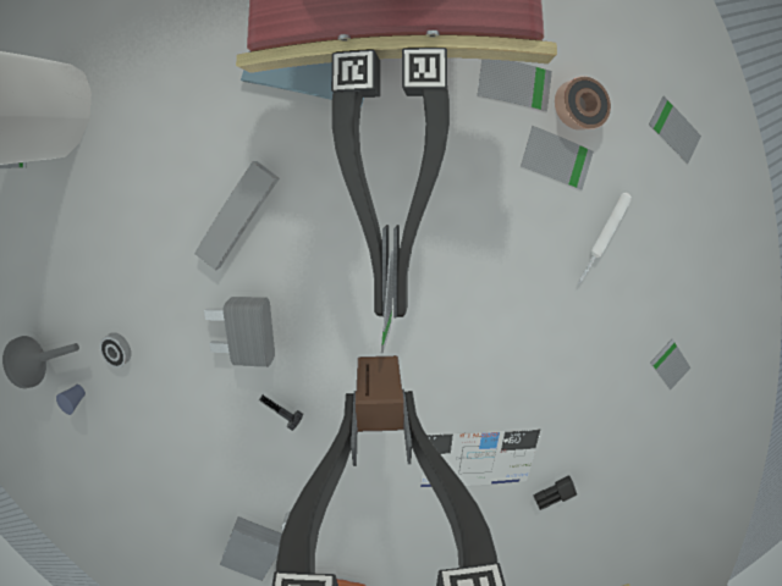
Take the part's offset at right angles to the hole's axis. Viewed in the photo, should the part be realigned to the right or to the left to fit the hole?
Left
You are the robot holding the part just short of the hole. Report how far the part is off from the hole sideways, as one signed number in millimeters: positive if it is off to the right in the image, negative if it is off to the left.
+8.9 mm
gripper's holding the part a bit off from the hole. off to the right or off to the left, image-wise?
to the right
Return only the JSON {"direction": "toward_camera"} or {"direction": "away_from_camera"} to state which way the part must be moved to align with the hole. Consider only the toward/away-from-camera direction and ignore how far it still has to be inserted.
{"direction": "toward_camera"}
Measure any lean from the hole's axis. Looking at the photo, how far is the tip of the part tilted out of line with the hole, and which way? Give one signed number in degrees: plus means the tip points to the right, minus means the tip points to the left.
-5°
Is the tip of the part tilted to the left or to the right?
The tip is tilted to the left.
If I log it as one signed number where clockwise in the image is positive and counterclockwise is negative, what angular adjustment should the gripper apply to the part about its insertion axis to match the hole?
-10°
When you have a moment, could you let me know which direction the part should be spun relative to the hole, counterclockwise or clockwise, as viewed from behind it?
Counterclockwise
